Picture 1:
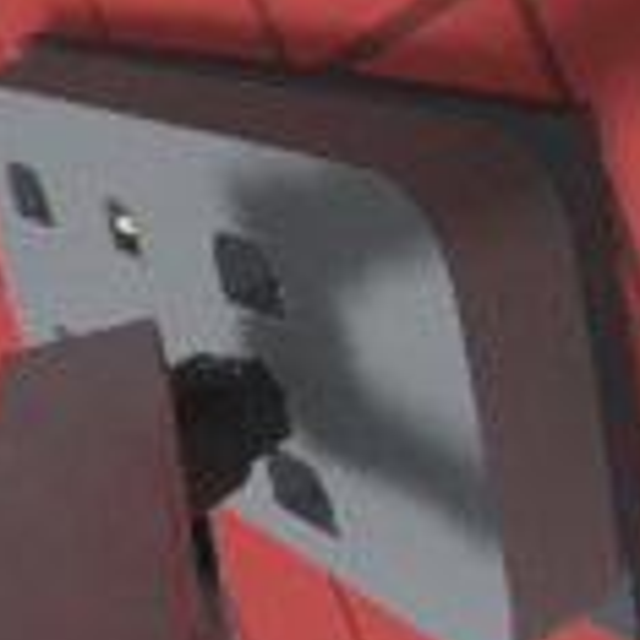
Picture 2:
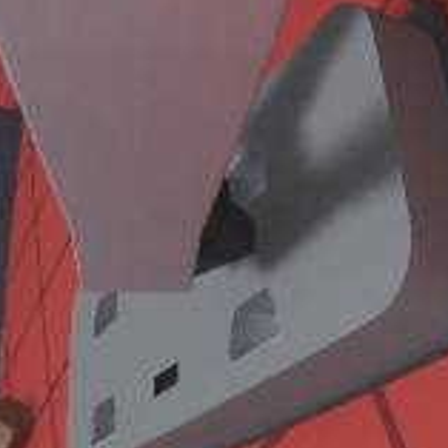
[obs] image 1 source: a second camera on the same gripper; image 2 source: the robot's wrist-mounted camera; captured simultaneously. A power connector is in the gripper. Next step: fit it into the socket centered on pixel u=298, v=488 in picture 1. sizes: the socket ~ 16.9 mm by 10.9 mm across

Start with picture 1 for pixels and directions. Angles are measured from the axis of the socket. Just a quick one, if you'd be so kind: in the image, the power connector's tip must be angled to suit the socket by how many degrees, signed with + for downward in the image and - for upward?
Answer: +7°

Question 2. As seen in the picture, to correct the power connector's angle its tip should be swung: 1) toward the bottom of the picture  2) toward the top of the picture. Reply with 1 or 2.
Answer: 1

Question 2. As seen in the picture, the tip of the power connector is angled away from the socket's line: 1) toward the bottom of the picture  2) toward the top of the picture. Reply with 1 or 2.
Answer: 2

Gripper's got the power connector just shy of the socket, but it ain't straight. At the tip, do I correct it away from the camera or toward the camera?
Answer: Toward

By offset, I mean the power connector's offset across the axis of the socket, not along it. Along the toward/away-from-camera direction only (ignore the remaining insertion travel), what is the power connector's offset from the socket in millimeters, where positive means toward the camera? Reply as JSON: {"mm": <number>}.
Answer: {"mm": 7}

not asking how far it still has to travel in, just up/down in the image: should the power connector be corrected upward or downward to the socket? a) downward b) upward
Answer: a
